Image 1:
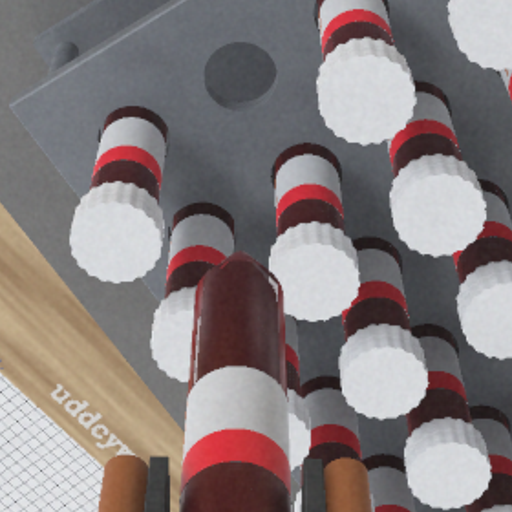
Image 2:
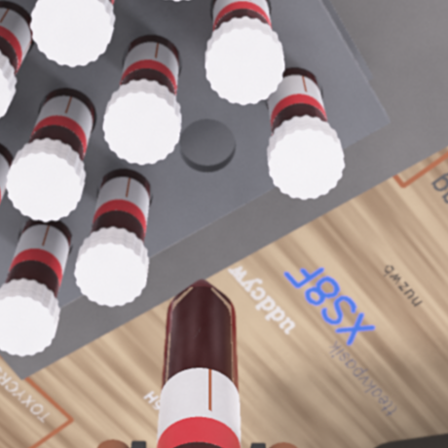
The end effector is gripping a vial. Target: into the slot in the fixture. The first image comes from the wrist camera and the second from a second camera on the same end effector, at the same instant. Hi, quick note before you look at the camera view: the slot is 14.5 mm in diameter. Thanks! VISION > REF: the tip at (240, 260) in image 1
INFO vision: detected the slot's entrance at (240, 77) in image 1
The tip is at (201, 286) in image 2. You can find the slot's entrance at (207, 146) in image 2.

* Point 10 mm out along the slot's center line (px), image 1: (240, 96)
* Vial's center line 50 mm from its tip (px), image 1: (236, 462)
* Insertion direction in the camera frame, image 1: [-0.01, -0.49, 0.87]
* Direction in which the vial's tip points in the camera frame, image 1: [-0.01, -0.49, 0.87]
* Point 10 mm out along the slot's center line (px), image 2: (207, 161)
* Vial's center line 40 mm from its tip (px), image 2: (199, 405)
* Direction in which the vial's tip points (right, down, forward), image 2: [-0.01, -0.49, 0.87]
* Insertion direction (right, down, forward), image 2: [-0.01, -0.49, 0.87]
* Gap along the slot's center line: 73.4 mm
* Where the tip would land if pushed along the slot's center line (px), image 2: (204, 145)
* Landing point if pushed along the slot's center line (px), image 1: (243, 78)
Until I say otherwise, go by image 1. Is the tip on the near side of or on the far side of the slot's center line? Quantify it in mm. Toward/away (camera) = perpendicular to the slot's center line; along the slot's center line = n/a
Far side, 0.3 mm
